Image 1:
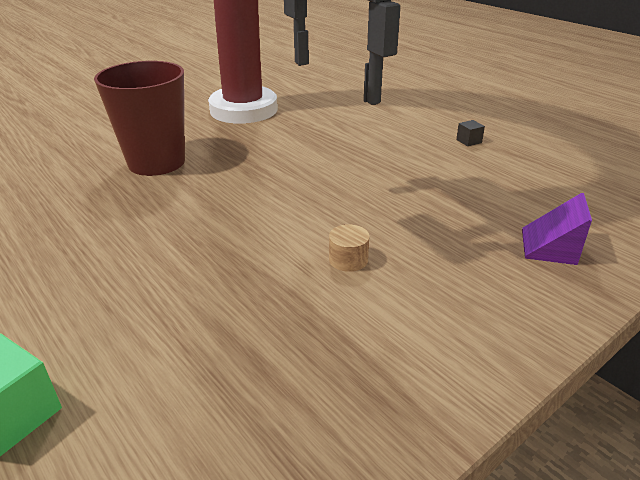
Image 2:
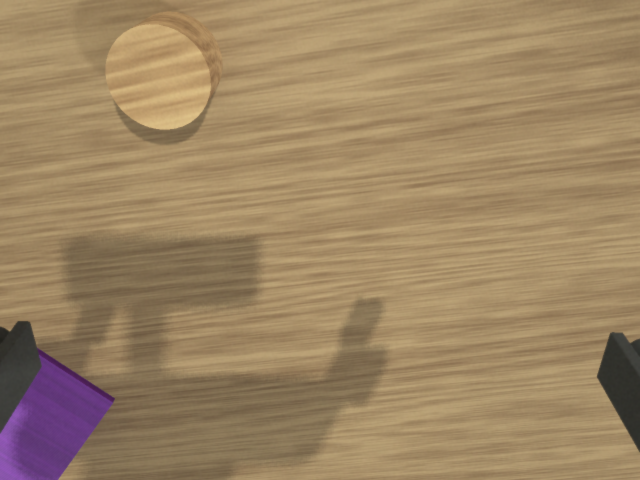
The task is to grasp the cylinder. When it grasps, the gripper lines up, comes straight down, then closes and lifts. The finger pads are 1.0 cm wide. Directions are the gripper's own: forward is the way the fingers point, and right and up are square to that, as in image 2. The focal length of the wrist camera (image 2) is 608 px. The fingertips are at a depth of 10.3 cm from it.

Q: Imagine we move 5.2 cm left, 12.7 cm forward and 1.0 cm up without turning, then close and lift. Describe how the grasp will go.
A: It's held firmly, and lifts cleanly.

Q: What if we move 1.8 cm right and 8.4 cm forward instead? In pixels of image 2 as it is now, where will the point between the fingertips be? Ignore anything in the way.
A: (383, 164)
